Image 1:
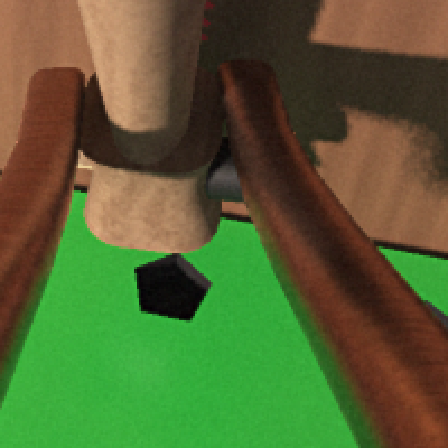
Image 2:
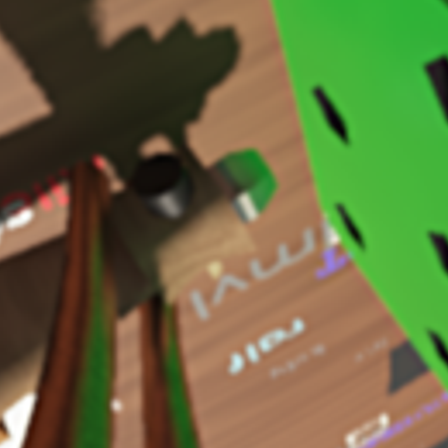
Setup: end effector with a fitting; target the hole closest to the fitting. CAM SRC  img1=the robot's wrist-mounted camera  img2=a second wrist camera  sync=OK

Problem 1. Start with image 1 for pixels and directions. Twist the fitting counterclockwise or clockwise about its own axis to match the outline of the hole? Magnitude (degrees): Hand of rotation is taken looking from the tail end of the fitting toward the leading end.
2° clockwise
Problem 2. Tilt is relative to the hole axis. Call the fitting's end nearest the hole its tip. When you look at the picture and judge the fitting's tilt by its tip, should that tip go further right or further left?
The tip should go further left.
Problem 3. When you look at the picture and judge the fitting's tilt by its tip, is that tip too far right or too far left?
The tip is too far right.
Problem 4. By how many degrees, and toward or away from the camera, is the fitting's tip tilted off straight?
2 degrees, away from the camera.
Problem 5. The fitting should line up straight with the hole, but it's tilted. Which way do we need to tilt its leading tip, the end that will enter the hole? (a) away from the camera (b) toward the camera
b
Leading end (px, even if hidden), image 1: (157, 230)
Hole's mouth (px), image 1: (171, 286)
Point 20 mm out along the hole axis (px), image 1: (177, 200)
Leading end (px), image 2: (265, 165)
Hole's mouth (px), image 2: (331, 114)
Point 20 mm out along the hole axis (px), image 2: (222, 178)
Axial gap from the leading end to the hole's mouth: 1.3 cm
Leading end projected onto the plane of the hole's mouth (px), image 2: (333, 124)
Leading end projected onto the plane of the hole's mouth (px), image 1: (153, 284)
